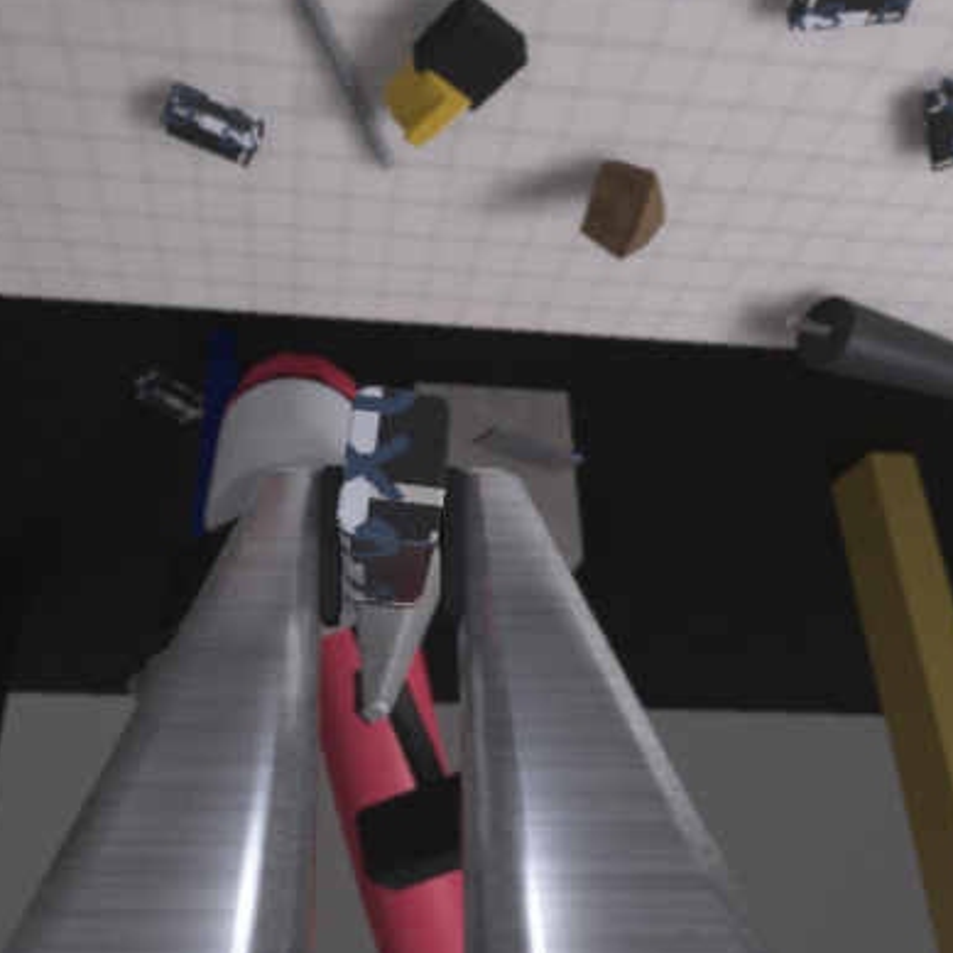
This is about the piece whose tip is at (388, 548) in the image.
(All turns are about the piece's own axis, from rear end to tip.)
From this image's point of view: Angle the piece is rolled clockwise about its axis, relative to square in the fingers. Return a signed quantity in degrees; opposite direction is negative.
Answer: 6.2
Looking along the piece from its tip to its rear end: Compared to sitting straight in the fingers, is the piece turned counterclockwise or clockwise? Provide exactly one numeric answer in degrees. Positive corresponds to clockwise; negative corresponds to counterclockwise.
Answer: -6.2
